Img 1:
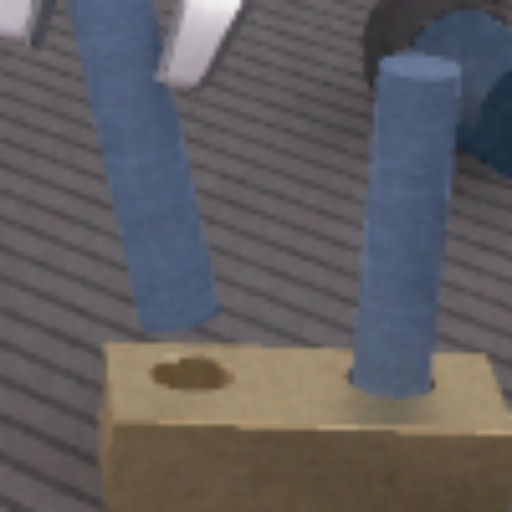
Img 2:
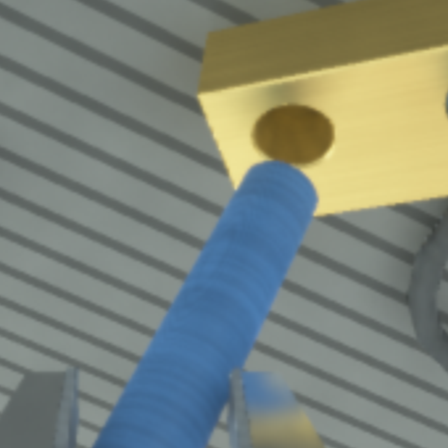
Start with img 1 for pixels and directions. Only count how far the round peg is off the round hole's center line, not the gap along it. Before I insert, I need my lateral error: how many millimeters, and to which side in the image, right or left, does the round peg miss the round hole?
2.4 mm, left
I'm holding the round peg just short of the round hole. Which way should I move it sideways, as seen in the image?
Right.
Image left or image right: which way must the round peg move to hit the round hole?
Image right
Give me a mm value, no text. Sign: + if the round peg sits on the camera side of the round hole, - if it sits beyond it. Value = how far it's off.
2.5
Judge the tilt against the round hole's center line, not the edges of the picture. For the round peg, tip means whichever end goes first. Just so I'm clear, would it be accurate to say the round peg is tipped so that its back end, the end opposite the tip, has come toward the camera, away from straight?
No
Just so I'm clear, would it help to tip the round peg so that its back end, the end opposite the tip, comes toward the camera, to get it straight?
Yes
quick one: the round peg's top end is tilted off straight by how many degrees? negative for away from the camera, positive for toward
-4°
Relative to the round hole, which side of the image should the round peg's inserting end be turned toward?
Left
